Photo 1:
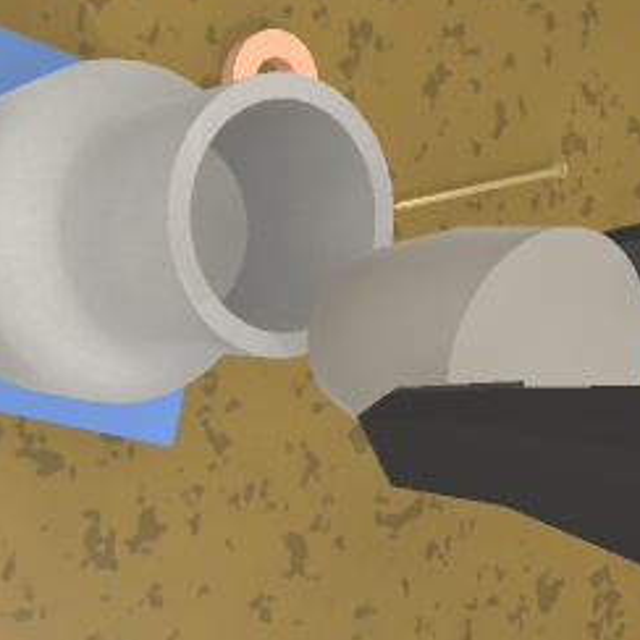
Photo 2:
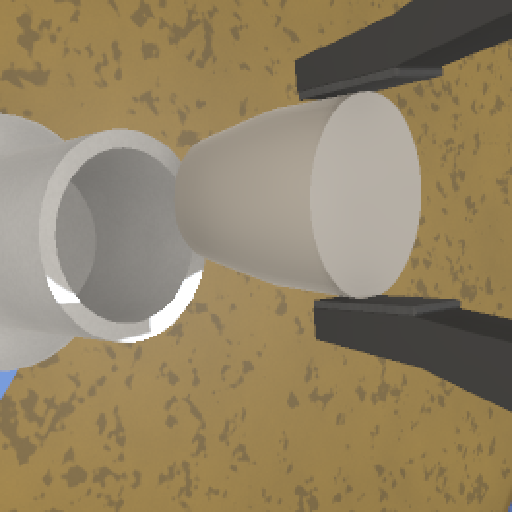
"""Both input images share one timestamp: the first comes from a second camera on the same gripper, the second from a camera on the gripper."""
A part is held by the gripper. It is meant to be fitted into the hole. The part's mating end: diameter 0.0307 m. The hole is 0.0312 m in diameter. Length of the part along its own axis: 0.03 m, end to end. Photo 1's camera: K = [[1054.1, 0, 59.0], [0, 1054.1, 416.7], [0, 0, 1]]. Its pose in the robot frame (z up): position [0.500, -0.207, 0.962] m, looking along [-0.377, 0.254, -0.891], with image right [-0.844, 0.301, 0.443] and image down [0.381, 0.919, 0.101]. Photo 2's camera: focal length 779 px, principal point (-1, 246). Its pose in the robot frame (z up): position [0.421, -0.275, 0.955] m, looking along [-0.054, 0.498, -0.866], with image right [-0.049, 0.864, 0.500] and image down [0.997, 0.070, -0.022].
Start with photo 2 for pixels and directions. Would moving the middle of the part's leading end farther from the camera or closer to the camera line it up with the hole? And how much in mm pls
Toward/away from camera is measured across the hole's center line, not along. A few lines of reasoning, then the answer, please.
Photo 2: leading end at (215, 198), hole at (128, 235)
Photo 1: leading end at (373, 331), hole at (287, 217)
Let g be the gap along the axis, d the offset away from photo 2's camera, and s the offset downward in photo 2
s ≈ -5.5 mm
In photo 2 it looks 16.6 mm out along the axis: 0.64 g + 0.77 d + 0.02 s = 16.6
In photo 1 it looks 17.0 mm across the axis (down is positive): 0.93 d + 0.37 s = 17.0
Solving: g = 1.5 mm, d = 20.5 mm
Answer: closer, 20.5 mm
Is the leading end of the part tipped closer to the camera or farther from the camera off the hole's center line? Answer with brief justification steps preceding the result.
If it were straight, the part would be seen about 46° from end-on
It's seen about 51° from end-on
Its tail end leans 51 - 46 = 5° farther from the camera, so its leading end points closer to the camera
Answer: closer
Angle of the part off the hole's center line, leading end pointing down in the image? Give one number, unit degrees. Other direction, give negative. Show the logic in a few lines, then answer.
Leading end at (215, 198)
30 mm back along its center line: (369, 195)
If it were straight, that would be at (358, 183)
The difference has a component of 12.9 px down in the image
At about 6.4 px/mm, that's 12.9 / 6.4 = 2.0 mm
Its tail end leans asin(2.0 / 30) = 4° that way, so its leading end points up in the image
Answer: -4
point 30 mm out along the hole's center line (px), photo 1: (462, 198)
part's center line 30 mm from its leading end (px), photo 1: (552, 368)
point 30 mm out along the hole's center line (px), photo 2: (262, 228)
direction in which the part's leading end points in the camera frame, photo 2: [-0.58, -0.04, 0.81]
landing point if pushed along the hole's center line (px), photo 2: (209, 199)
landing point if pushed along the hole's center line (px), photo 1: (366, 330)
